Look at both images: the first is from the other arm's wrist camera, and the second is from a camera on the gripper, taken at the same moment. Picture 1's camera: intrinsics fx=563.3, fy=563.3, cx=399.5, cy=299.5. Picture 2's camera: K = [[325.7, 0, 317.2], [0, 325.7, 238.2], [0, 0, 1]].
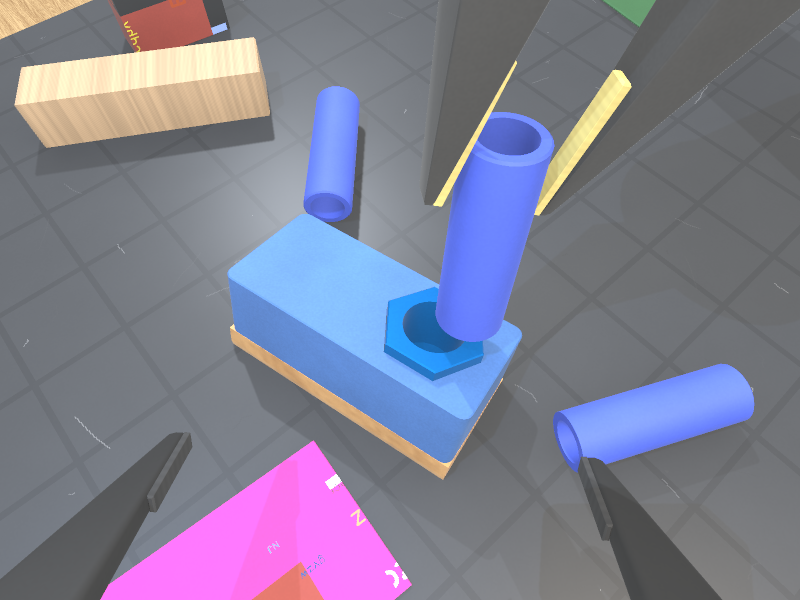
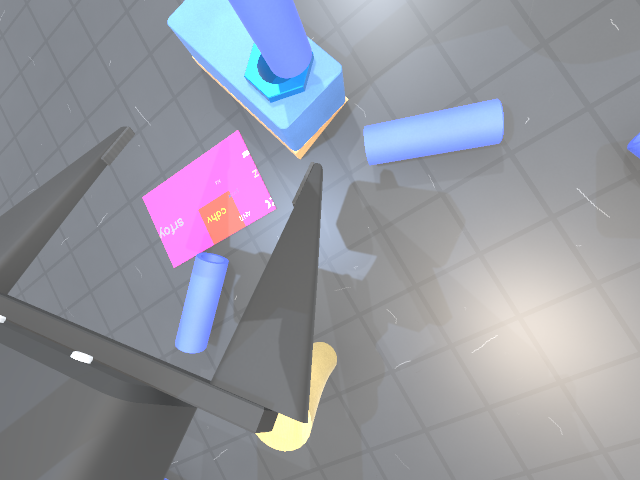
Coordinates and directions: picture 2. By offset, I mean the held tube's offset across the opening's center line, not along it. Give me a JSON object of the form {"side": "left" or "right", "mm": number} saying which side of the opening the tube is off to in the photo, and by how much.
{"side": "right", "mm": 6.2}
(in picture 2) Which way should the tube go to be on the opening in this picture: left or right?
left
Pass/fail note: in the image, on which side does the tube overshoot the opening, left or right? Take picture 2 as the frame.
Right
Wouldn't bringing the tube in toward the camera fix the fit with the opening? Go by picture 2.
No
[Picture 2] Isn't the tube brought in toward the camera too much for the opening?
Yes
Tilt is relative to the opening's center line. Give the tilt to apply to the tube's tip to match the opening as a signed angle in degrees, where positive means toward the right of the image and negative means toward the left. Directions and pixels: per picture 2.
-5°
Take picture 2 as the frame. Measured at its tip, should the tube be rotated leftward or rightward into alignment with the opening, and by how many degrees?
Leftward, 5°
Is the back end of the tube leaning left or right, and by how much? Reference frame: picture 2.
Left, 5°
